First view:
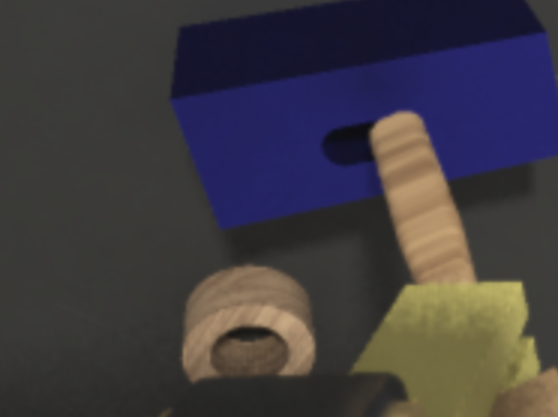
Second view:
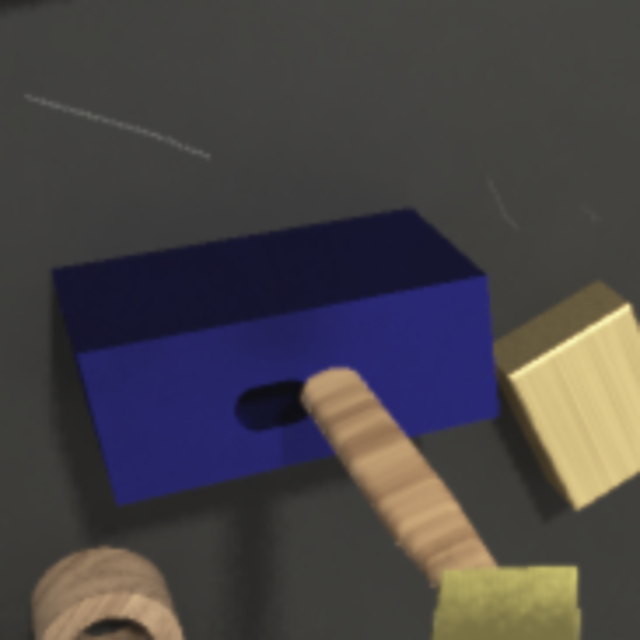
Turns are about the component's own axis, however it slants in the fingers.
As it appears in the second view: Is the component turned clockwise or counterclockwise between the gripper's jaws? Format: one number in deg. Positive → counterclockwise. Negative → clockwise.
13

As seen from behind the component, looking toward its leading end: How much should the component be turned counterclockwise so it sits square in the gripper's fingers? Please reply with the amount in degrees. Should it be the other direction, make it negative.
-13

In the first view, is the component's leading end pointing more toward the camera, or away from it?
Away

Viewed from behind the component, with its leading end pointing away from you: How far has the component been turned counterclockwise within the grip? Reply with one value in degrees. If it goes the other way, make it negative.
13
